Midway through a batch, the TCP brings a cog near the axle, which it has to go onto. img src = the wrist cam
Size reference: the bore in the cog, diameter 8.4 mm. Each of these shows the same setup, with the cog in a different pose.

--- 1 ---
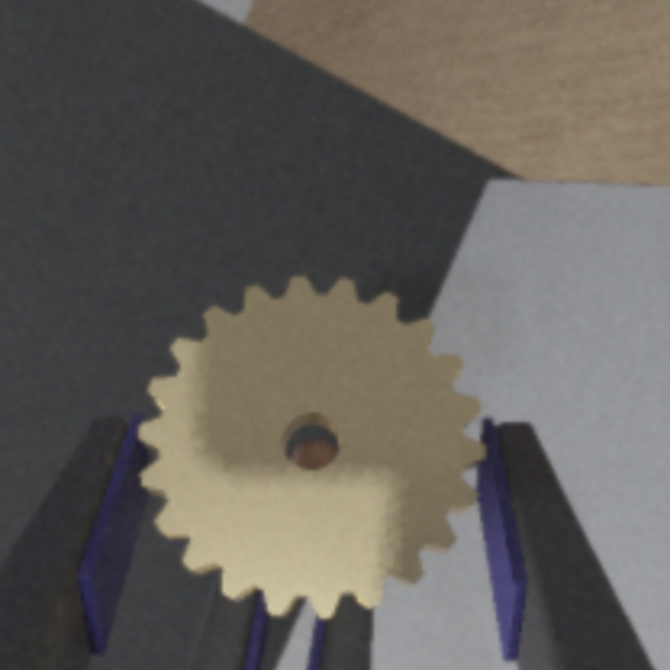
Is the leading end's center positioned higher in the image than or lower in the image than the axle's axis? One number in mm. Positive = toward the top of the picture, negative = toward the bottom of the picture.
0.0
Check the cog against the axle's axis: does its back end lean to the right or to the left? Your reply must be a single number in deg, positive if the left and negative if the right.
0
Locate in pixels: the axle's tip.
(315,462)
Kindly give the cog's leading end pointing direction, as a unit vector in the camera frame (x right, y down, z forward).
[0.01, 0.18, 0.98]

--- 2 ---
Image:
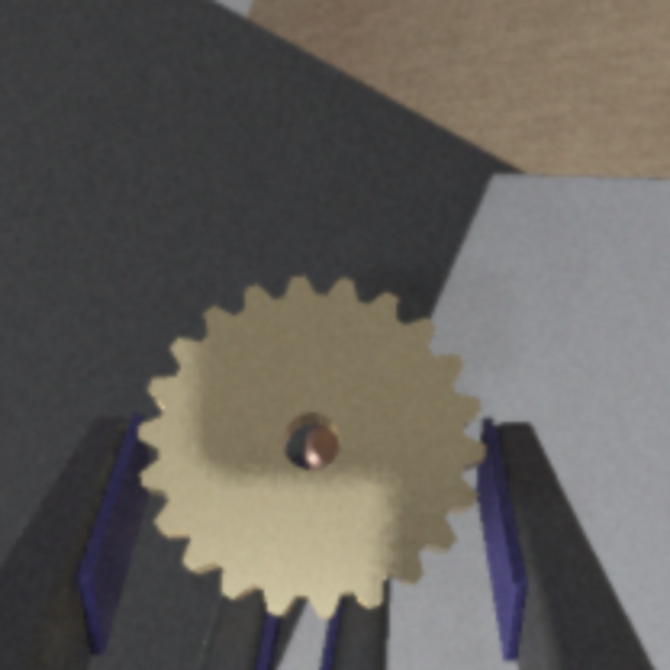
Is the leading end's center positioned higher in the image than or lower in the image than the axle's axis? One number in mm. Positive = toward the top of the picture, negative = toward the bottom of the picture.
-2.3
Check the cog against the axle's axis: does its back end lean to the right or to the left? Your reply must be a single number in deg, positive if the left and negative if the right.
0
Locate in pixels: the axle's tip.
(330,444)
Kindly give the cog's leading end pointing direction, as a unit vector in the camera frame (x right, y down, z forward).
[0.01, 0.18, 0.98]

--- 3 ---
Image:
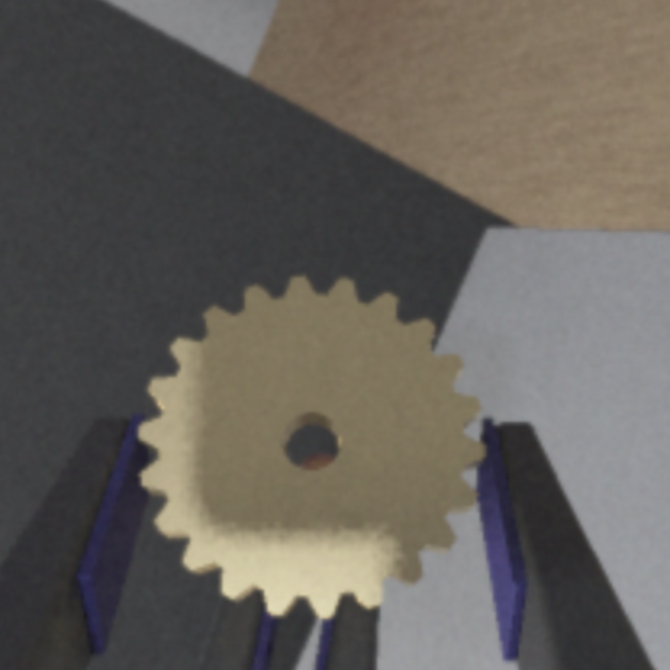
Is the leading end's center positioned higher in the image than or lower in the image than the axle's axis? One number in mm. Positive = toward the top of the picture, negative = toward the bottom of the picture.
1.0
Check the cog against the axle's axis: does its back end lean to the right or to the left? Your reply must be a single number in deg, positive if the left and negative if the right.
0
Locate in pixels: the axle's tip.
(320,475)
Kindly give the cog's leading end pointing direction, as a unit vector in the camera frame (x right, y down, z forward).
[0.01, 0.18, 0.98]

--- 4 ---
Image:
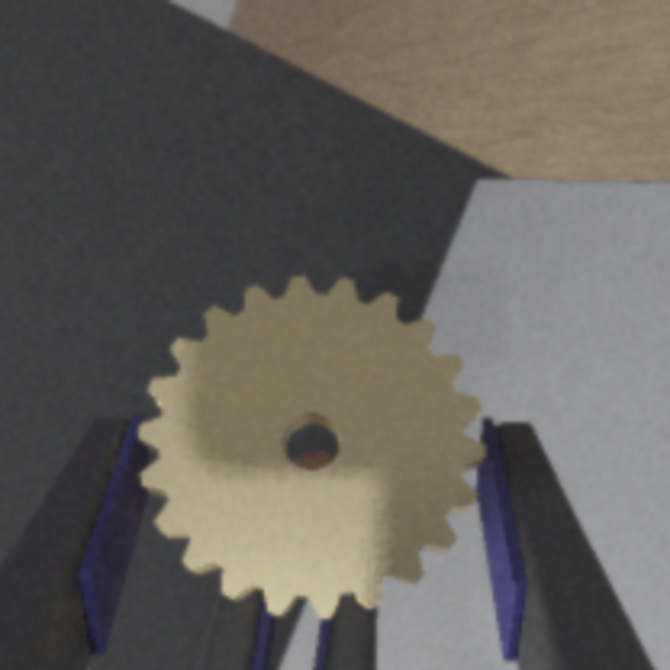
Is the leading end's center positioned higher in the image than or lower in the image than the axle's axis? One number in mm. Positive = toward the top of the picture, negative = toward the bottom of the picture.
1.6
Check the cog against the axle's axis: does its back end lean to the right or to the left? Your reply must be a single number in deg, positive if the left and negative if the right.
0
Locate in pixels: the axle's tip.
(315,474)
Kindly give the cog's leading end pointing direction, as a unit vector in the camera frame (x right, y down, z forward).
[0.01, 0.18, 0.98]

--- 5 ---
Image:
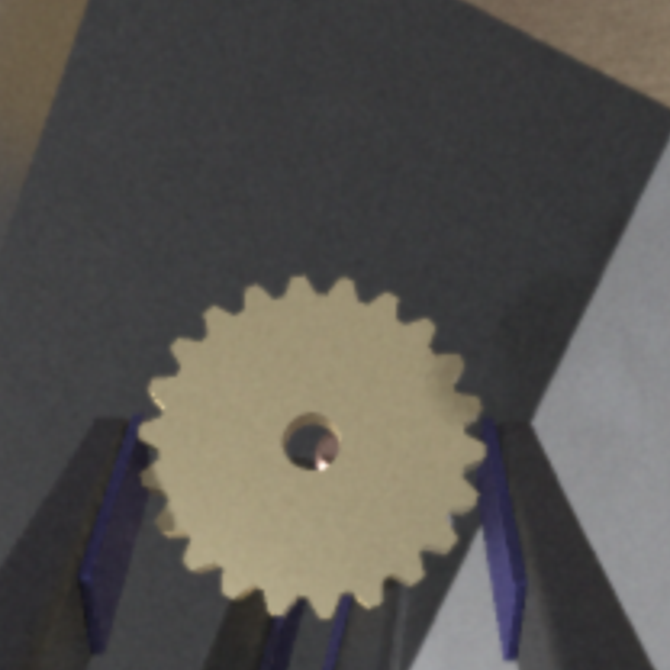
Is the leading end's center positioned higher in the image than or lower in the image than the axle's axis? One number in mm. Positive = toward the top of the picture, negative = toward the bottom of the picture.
-0.3
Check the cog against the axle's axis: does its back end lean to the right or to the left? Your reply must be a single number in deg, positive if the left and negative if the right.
-10
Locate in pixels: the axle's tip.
(340,453)
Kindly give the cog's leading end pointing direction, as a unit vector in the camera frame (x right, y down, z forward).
[0.01, 0.18, 0.98]

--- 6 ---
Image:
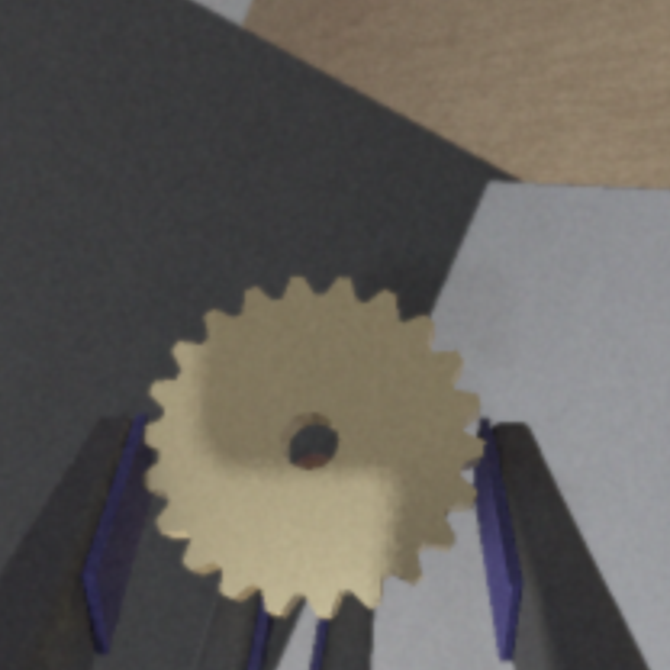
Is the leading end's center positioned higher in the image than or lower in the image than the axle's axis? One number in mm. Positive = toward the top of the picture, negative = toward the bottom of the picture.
2.2
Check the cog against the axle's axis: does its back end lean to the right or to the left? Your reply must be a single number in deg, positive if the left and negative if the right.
5
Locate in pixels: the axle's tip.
(315,477)
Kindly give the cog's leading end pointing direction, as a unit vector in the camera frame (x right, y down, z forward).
[0.10, 0.19, 0.98]

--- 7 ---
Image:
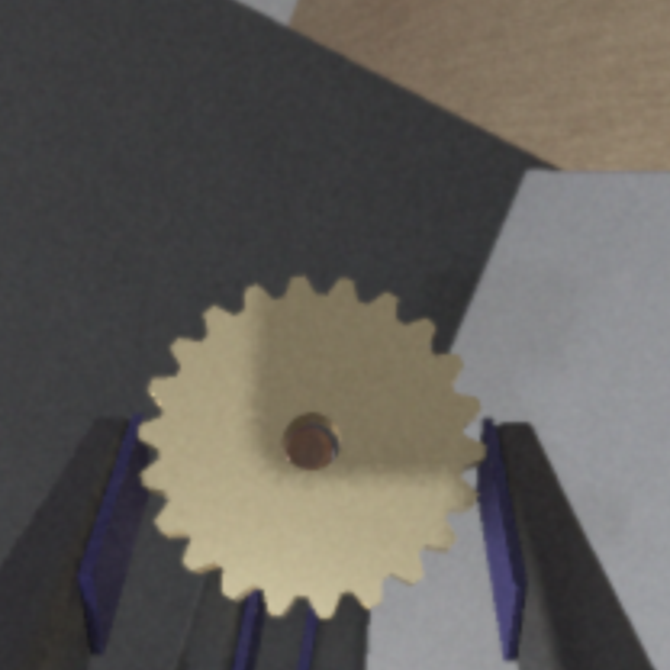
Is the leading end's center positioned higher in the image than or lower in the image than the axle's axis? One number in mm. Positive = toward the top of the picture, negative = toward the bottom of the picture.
-0.6
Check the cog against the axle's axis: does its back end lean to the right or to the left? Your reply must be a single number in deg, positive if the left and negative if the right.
-3
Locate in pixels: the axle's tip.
(305,450)
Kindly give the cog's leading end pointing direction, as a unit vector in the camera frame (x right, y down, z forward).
[0.01, 0.18, 0.98]

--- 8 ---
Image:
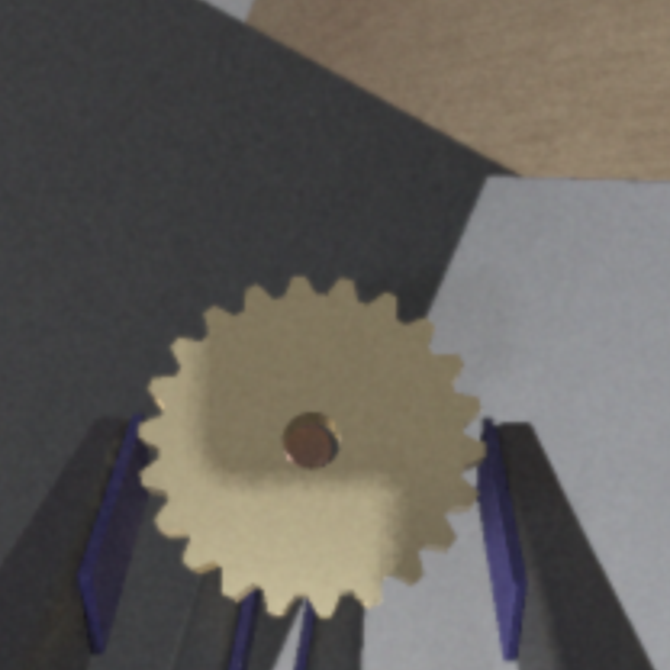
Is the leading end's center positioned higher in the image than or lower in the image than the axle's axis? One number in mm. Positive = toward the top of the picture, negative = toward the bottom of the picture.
-1.5
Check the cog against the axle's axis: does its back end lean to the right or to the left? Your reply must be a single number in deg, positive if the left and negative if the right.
0
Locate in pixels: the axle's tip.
(304,446)
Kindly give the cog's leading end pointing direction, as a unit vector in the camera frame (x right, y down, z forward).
[0.01, 0.20, 0.98]
